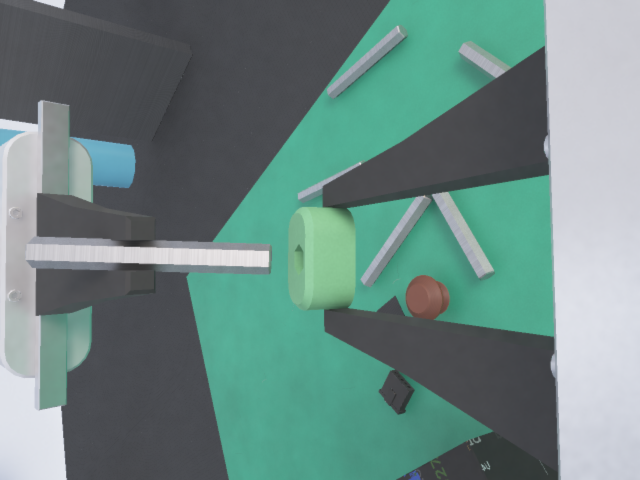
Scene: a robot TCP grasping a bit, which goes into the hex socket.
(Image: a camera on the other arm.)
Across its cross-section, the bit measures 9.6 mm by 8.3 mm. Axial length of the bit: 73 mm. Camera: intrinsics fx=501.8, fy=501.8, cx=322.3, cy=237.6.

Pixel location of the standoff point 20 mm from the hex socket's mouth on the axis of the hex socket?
[235, 260]
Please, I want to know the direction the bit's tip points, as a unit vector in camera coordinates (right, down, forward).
[1.00, 0.03, 0.06]
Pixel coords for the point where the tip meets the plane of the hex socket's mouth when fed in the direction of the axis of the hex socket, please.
[297, 259]
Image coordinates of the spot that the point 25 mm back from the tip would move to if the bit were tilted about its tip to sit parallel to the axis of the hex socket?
[188, 260]
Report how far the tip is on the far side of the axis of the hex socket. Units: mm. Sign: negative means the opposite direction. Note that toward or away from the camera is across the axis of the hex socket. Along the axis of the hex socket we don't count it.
2
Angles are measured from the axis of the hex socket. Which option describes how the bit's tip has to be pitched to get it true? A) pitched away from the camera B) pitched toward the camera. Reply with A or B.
A
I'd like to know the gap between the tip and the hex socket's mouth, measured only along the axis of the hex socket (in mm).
9
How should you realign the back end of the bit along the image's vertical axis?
Tilt it down
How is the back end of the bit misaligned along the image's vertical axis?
Tilted up
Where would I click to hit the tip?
[271, 259]
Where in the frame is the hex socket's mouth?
[298, 259]
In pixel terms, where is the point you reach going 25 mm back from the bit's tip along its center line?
[190, 256]
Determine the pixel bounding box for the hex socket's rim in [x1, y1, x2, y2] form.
[294, 244, 303, 274]
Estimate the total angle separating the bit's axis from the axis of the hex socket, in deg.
18
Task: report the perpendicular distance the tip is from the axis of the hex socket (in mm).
2
